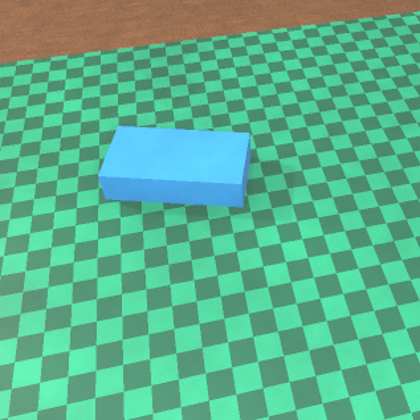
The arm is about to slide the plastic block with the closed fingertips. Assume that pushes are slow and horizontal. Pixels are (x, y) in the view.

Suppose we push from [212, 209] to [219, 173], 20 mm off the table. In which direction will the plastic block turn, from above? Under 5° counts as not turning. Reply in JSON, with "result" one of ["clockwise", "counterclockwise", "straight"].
{"result": "counterclockwise"}

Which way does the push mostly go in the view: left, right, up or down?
up
